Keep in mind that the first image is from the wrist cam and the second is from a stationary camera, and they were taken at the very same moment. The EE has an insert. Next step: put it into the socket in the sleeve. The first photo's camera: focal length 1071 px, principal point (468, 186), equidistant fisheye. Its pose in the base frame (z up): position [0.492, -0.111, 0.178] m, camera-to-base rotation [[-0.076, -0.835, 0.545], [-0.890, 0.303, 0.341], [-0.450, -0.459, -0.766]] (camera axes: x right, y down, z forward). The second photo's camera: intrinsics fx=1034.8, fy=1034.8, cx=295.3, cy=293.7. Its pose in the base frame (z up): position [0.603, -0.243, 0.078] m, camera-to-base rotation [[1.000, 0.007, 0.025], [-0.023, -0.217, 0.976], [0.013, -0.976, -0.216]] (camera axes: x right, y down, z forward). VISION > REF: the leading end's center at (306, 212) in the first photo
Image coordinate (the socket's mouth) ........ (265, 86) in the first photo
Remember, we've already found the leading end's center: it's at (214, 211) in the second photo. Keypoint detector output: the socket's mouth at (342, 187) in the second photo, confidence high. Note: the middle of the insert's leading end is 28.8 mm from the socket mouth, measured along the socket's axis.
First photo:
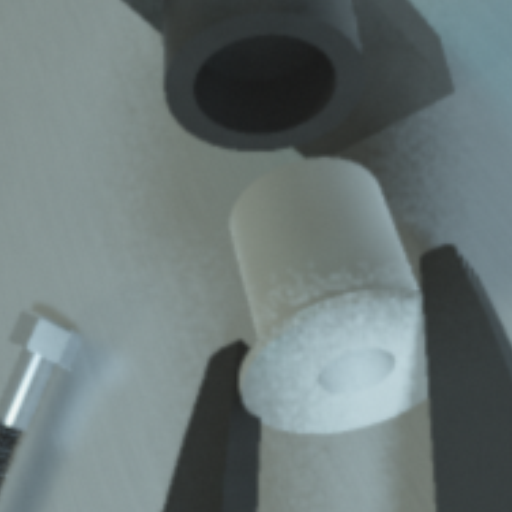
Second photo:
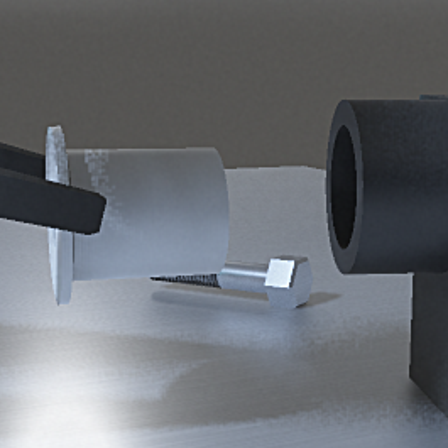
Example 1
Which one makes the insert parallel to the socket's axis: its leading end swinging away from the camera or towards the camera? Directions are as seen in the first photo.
towards
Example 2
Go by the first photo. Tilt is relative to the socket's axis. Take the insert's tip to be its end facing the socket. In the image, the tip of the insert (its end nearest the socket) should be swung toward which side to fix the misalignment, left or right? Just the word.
right
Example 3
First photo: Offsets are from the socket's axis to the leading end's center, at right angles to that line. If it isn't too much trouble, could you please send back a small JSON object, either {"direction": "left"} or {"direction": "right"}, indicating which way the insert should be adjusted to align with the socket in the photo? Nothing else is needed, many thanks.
{"direction": "left"}
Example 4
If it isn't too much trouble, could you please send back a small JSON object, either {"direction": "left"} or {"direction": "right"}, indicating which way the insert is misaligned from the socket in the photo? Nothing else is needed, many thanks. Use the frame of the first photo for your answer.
{"direction": "right"}
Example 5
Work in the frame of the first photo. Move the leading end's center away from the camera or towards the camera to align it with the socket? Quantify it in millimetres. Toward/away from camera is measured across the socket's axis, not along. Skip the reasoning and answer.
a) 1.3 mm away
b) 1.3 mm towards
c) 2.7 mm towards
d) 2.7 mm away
c
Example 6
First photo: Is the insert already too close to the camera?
No
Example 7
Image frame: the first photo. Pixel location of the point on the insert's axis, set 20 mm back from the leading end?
(334, 302)
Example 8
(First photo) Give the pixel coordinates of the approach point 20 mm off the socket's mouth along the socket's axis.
(274, 167)
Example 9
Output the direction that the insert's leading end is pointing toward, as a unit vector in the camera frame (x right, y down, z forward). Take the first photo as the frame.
[-0.32, -0.72, 0.62]
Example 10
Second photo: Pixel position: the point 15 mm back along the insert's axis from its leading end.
(144, 213)
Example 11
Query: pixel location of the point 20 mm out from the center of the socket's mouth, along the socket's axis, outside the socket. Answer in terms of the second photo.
(253, 188)
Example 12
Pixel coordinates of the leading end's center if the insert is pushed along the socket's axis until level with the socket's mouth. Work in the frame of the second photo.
(344, 209)
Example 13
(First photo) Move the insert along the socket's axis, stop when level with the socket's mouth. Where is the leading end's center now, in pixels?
(289, 93)
